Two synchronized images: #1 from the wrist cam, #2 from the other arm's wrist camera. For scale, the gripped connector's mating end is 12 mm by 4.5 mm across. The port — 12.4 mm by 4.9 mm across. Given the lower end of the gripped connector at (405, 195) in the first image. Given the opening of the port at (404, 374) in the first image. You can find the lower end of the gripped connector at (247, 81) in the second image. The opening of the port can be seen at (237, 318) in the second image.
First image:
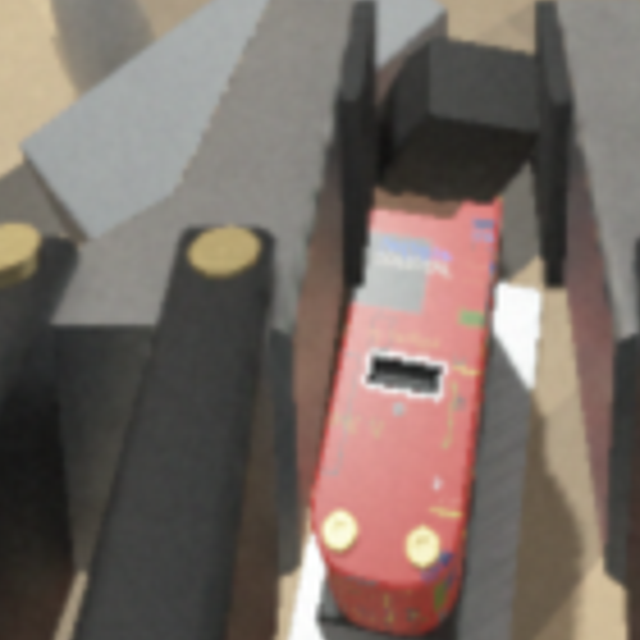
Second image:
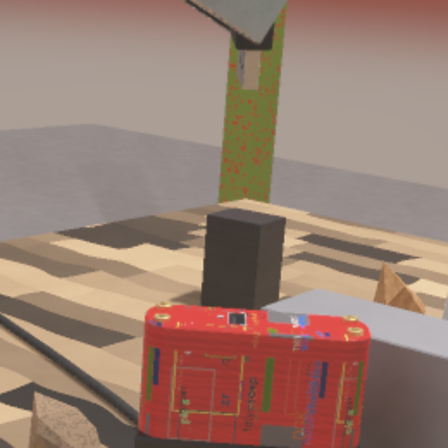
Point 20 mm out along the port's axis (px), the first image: (401, 329)
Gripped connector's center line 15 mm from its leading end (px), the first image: (442, 143)
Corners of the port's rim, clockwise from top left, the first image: (371, 352), (443, 365), (439, 397), (365, 384)
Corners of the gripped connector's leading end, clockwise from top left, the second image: (236, 73), (251, 73), (257, 90), (242, 89)
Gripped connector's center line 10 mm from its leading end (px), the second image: (250, 48)
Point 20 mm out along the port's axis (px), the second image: (242, 256)
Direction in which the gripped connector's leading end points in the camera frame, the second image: [-0.05, 0.82, 0.56]
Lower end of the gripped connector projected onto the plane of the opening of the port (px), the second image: (227, 320)
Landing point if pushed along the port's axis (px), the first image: (416, 396)
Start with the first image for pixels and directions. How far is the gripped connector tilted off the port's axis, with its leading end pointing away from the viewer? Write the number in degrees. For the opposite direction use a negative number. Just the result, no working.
5
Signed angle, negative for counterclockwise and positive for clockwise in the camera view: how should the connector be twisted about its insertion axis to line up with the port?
8°
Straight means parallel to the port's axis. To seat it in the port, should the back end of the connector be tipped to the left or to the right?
left
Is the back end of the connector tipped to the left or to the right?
right
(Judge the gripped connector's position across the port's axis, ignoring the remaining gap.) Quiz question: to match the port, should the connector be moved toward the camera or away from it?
Away from it
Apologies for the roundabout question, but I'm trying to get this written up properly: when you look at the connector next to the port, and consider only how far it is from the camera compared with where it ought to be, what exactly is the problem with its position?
It's too close to the camera
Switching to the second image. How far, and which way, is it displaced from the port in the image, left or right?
2.9 mm left
